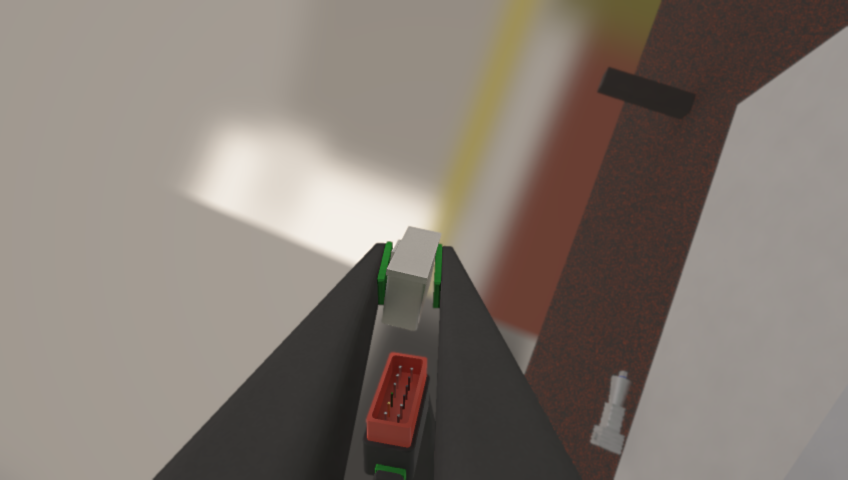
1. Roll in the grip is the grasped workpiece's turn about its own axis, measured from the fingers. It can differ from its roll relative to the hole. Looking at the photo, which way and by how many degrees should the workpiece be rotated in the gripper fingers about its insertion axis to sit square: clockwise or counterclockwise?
counterclockwise, 7°

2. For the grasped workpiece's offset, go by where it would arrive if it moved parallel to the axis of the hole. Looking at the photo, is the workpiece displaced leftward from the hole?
No

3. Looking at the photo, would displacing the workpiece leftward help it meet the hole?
Yes

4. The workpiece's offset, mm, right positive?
2.1 mm

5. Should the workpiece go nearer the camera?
Yes

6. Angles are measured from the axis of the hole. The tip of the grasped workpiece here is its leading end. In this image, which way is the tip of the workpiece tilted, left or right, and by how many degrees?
Left, 7 degrees

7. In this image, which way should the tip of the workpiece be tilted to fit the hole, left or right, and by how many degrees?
Right, 7 degrees

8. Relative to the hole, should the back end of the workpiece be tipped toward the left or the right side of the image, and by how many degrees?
Toward the left side, 7 degrees
